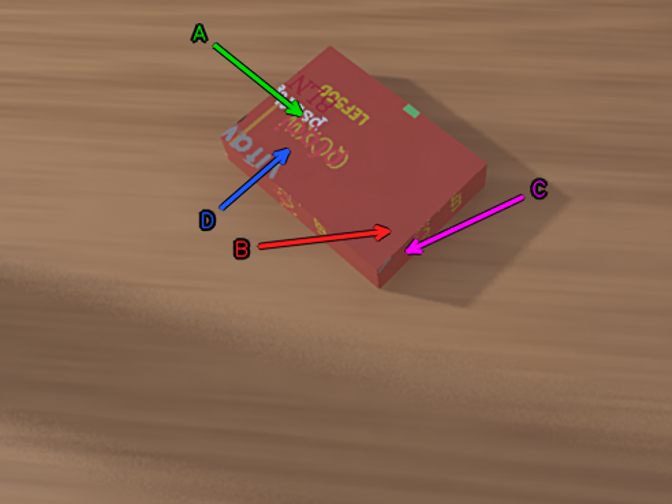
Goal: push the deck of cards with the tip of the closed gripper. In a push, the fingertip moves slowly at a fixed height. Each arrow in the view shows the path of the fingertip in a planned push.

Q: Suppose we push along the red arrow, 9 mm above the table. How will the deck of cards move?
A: It slides, and turns counterclockwise by about 25° (seen from above).
